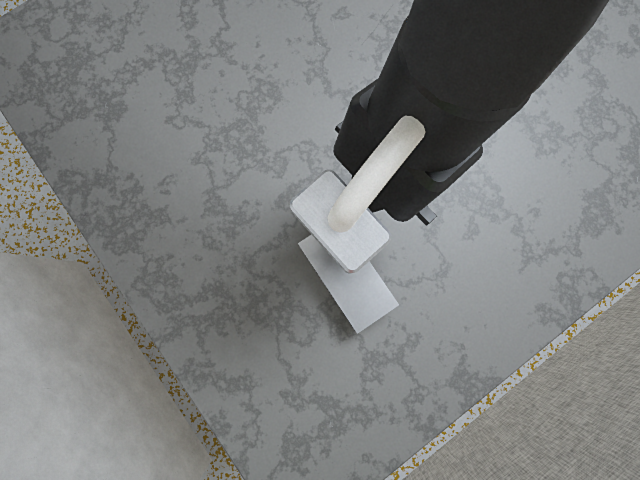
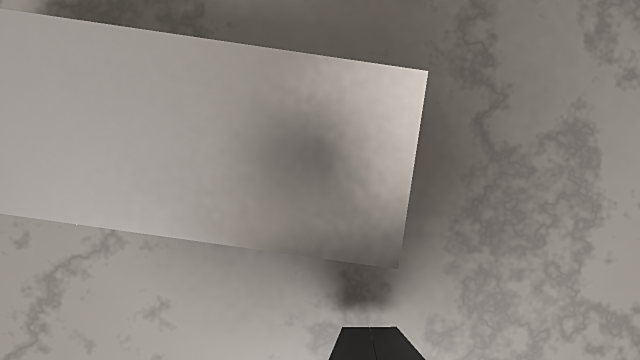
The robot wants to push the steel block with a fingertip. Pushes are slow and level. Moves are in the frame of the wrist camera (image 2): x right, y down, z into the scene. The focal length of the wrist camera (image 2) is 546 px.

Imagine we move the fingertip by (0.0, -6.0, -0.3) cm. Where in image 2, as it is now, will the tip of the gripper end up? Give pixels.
(368, 102)

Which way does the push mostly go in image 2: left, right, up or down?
up

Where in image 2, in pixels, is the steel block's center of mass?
(212, 141)

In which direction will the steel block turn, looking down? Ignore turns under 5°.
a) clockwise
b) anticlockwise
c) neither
b
